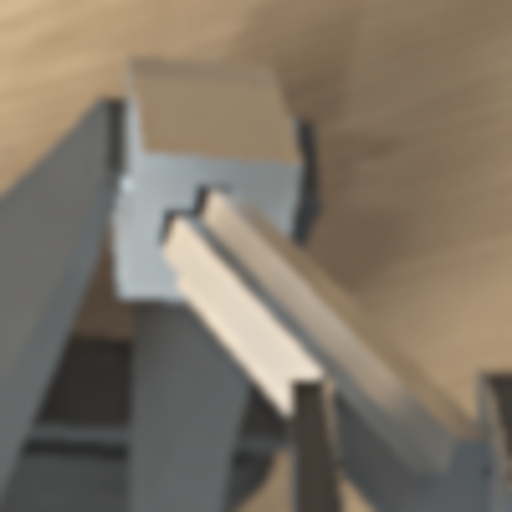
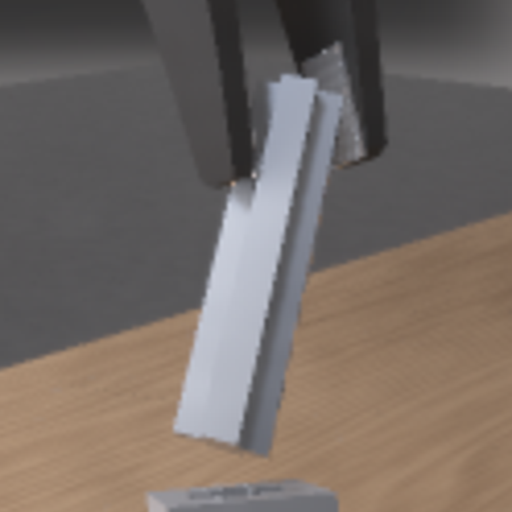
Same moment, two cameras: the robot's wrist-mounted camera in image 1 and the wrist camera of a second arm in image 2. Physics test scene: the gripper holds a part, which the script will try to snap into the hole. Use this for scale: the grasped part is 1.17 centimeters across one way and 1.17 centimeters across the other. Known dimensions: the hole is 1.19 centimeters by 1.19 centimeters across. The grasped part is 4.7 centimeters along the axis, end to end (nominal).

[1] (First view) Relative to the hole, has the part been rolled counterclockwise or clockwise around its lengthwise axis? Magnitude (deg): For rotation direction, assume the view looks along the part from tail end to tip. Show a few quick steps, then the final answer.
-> Across its tip, its midline runs from [194, 287] to [229, 193]
Matched to the hole, that would run from [205, 287] to [217, 193]
So it's rolled about 15° clockwise
Final answer: Clockwise, 15 deg

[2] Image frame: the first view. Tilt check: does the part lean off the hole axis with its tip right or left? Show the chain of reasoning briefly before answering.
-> Tip at [211, 240]
30 mm back along its center line: [350, 389]
If it were straight, that would be at [247, 423]
The difference has a component of 109.4 px right
At about 10.14 px/mm, that's 109.4 / 10.14 = 10.8 mm
Its tail end leans asin(10.8 / 30) = 21° that way, so its tip points left
Final answer: Left

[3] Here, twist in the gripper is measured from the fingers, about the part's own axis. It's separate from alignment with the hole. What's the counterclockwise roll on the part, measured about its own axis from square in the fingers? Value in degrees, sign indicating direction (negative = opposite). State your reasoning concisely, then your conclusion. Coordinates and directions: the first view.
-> Across its tip, its midline runs from [194, 287] to [229, 193]
Square in the fingers, that would run from [212, 285] to [210, 195]
So it's rolled about 25° clockwise
Final answer: -25

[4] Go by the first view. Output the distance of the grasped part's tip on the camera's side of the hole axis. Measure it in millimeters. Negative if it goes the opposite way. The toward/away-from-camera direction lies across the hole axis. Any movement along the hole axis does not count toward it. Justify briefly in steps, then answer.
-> The first view: tip at [211, 240], hole at [211, 230]
The second view: tip at [221, 445], hole at [236, 492]
Let g be the gap along the axis, d the offset away from the first view's camera, and s the offset to the right in the first view
s ≈ -0.2 mm
In the first view it looks 1.1 mm out along the axis: 0.57 g + 0.82 d = 1.1
In the second view it looks 5.5 mm out along the axis: 1.0 g - 0.09 d + 0.05 s = 5.5
Solving: g = 5.3 mm, d = -2.3 mm
Final answer: 2.3

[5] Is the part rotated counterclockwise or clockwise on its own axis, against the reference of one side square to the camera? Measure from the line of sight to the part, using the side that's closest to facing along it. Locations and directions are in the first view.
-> Counterclockwise
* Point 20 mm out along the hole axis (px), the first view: [232, 339]
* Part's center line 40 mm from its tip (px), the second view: [289, 143]
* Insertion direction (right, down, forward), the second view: [0.08, 0.97, -0.24]
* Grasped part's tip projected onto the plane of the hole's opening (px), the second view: [225, 491]
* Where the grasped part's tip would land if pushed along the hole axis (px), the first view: [206, 214]

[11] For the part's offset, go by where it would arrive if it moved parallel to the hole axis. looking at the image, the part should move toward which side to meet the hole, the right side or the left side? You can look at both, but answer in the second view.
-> the right side

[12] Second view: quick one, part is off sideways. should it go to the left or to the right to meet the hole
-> to the right

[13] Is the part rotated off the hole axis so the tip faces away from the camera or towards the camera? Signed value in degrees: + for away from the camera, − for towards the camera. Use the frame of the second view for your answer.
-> -9

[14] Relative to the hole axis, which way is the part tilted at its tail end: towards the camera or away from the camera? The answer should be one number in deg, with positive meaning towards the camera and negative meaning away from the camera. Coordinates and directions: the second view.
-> -9
